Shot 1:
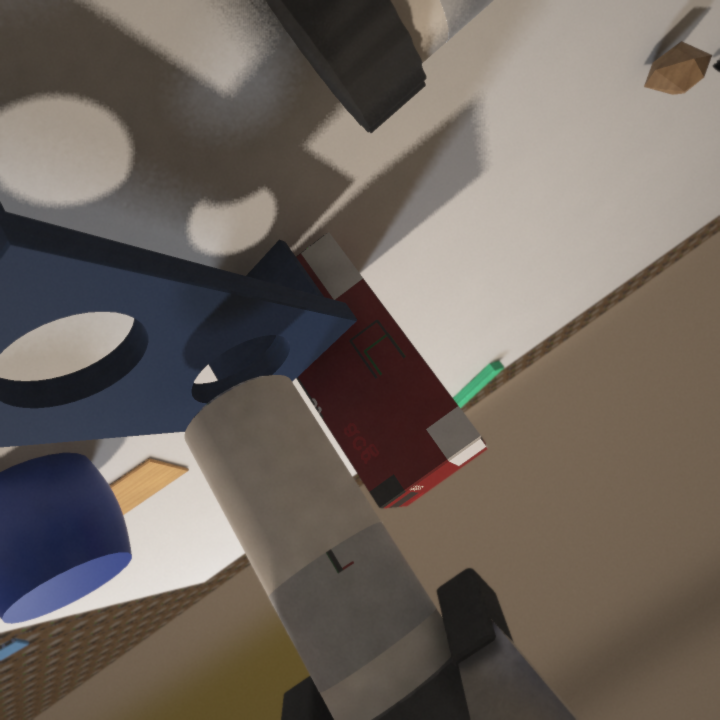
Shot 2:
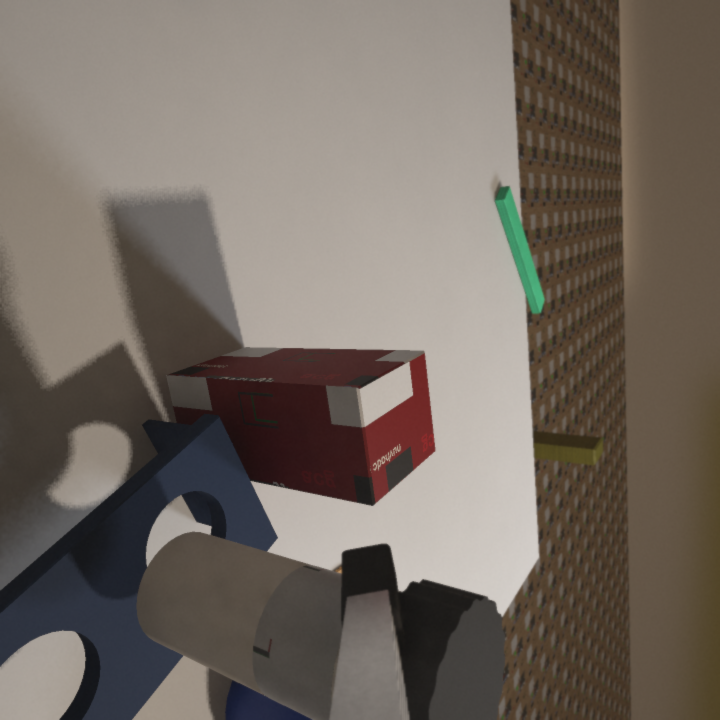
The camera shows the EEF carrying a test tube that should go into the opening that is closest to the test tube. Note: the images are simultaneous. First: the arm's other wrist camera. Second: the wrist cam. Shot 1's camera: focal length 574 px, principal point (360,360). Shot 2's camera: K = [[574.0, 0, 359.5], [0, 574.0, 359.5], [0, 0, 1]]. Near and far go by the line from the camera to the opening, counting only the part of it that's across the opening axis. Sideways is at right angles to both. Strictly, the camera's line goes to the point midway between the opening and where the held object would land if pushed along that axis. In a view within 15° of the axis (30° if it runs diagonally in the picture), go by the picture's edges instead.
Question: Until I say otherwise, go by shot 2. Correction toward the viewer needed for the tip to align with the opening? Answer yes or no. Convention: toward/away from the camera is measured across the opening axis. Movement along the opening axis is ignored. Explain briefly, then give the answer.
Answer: Shot 2: tip at (181,585), opening at (189,540)
Shot 1: tip at (238,408), opening at (242,370)
Let g be the gap along the axis, d the offset away from shot 2's camera, and s the offset downward in shot 2
s ≈ 10.8 mm
In shot 2 it looks 2.2 mm out along the axis: 0.67 g + 0.74 d - 0.03 s = 2.2
In shot 1 it looks 6.8 mm out along the axis: 0.91 g + 0.37 d - 0.21 s = 6.8
Solving: g = 13.6 mm, d = -8.9 mm
So: No
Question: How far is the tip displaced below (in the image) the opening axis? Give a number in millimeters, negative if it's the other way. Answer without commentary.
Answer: 10.8
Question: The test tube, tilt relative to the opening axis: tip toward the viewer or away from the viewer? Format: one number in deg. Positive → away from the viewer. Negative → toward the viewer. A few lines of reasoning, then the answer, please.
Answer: Tip at (181,585)
50 mm back along its center line: (343,648)
If it were straight, that would be at (343,648)
The difference has a component of 0.0 px toward the viewer
At about 2.63 px/mm, that's 0.0 / 2.63 = 0.0 mm
Its rear end leans asin(0.0 / 50) = 0° that way
So: 0
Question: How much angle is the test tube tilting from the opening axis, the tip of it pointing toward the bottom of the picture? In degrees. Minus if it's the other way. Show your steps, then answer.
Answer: Tip at (181,585)
50 mm back along its center line: (343,648)
If it were straight, that would be at (343,648)
The difference has a component of 0.0 px toward the bottom of the picture
At about 5.6 px/mm, that's 0.0 / 5.6 = 0.0 mm
Its rear end leans asin(0.0 / 50) = 0° that way
So: 0
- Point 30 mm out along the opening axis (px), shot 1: (302,469)
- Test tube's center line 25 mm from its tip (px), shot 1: (294,504)
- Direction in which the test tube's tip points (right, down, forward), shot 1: [-0.54, -0.77, 0.33]
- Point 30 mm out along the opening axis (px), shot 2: (267,565)
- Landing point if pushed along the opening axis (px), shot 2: (148,572)
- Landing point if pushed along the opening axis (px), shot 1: (211,361)
